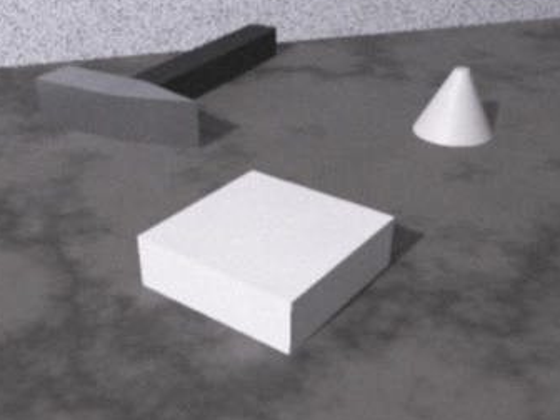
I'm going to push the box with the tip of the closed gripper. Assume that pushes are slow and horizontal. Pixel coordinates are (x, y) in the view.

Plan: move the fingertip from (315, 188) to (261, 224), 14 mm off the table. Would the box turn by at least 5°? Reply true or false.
true
